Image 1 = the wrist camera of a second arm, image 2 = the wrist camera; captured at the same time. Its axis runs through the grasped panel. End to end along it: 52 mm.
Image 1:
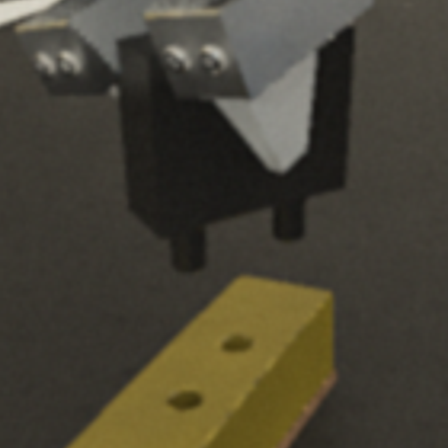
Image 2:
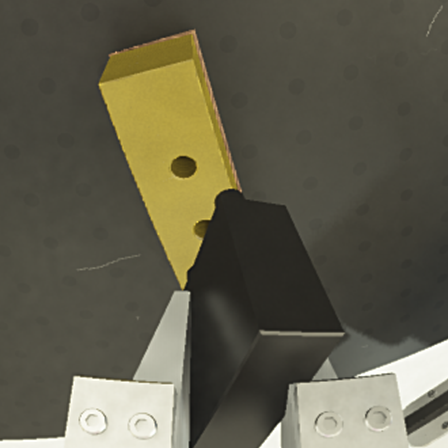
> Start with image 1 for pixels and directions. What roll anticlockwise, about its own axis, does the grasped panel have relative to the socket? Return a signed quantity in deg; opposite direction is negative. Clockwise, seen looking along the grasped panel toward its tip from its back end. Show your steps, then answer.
Across its tip, its midline runs from (174, 271) to (301, 231)
Matched to the socket, that would run from (204, 285) to (271, 219)
So it's rolled about 33° clockwise
Answer: -33
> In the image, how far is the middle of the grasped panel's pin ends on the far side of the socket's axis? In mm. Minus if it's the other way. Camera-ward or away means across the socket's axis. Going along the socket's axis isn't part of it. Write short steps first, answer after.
Image 1: tip at (240, 250), socket at (211, 369)
Image 2: tip at (213, 238), socket at (195, 200)
Let g be the gap along the axis, d the offset away from image 1's camera, and s the offset to the right in image 1
s ≈ 9.0 mm
In image 1 it looks 25.9 mm out along the axis: 0.83 g + 0.55 d - 0.01 s = 25.9
In image 2 it looks 10.0 mm out along the axis: 0.57 g - 0.58 d - 0.58 s = 10.0
Solving: g = 29.5 mm, d = 2.7 mm
Answer: 2.7
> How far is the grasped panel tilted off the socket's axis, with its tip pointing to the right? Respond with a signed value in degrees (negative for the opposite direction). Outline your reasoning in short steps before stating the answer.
Tip at (240, 250)
20 mm back along its center line: (238, 169)
If it were straight, that would be at (233, 167)
The difference has a component of 4.7 px to the right
At about 4.8 px/mm, that's 4.7 / 4.8 = 1.0 mm
Its back end leans asin(1.0 / 20) = 3° that way, so its tip points to the left
Answer: -3
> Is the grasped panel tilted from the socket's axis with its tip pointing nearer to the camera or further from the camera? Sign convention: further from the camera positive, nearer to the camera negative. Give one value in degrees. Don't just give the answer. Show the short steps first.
Tip at (240, 250)
20 mm back along its center line: (238, 169)
If it were straight, that would be at (233, 167)
The difference has a component of 2.6 px nearer to the camera
At about 1.62 px/mm, that's 2.6 / 1.62 = 1.6 mm
Its back end leans asin(1.6 / 20) = 5° that way, so its tip points further from the camera
Answer: 5
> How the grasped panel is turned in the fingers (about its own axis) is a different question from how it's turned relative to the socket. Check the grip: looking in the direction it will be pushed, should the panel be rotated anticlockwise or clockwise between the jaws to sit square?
It should be rotated anticlockwise between the jaws.
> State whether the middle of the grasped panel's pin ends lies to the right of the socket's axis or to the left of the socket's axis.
right
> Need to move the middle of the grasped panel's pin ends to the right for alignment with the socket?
no
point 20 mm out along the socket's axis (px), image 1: (203, 296)
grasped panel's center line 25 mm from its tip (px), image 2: (231, 308)
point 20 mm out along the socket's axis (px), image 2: (196, 240)
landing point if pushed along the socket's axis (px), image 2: (208, 178)
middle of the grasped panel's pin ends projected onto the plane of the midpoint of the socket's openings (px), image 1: (248, 359)
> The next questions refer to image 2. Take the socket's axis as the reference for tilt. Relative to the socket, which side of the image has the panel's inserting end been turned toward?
Left
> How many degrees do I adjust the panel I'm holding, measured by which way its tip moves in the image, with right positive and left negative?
5°
